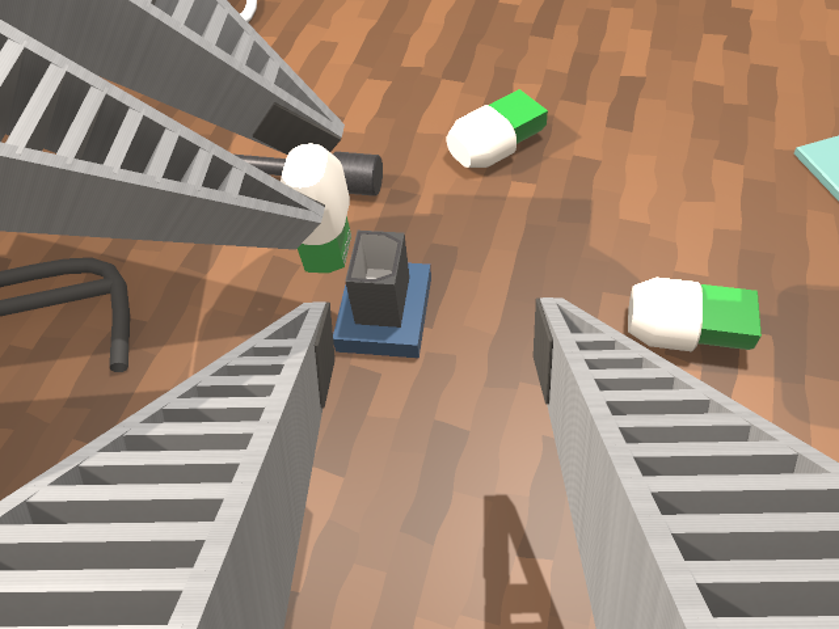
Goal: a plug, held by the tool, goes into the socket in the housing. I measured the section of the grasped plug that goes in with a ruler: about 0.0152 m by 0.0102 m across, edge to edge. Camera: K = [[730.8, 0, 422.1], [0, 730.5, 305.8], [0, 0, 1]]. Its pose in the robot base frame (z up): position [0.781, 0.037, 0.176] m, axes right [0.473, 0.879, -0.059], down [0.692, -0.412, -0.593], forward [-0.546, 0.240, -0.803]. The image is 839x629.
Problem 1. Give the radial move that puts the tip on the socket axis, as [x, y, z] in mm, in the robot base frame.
[6.6, 10.3, 0.0]
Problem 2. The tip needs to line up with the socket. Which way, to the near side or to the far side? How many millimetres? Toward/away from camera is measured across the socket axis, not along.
Near side, 3.5 mm
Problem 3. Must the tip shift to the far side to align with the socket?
No
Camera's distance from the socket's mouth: 19.8 cm
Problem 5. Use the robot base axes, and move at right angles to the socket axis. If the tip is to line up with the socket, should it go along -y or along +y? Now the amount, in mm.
+y, 10.3 mm
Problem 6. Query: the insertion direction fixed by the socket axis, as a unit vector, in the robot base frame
[0.00, 0.00, -1.00]
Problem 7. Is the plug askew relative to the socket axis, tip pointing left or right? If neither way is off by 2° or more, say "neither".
neither
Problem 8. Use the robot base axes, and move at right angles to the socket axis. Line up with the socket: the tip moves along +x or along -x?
+x
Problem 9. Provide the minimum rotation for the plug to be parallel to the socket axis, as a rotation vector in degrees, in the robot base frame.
[-2, -3, 0]
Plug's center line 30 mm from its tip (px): (307, 173)
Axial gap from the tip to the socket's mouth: 2.0 mm
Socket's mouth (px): (375, 256)
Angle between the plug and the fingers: 53°
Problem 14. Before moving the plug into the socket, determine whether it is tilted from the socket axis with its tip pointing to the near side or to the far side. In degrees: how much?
Far side, 4°
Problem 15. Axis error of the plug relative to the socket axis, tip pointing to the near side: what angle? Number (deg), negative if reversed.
-4
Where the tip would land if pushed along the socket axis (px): (330, 255)
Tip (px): (329, 250)
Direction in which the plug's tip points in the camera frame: [0.07, 0.54, 0.84]
